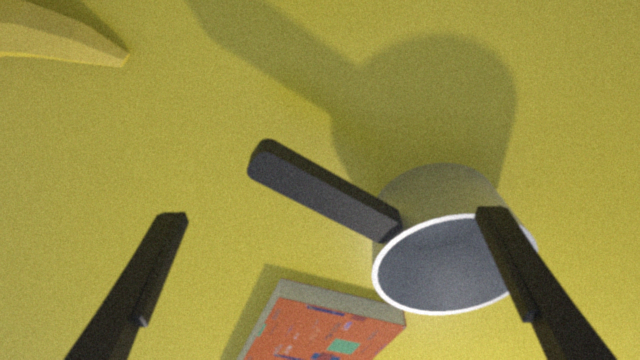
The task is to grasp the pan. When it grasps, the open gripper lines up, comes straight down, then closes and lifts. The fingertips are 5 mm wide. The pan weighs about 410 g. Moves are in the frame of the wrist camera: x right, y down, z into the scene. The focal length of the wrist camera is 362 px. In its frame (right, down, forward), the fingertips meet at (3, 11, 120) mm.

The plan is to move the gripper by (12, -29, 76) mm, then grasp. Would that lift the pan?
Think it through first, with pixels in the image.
Open fingertips: (260, 149) and (435, 145)
Their height above the table: 53 mm
Way in: a finger hits the pan at (256, 156).
Answer: No

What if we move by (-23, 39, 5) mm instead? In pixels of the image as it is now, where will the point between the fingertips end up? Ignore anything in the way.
(263, 324)

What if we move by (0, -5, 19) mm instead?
(328, 195)

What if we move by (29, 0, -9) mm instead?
(426, 216)

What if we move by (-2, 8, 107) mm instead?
(322, 209)
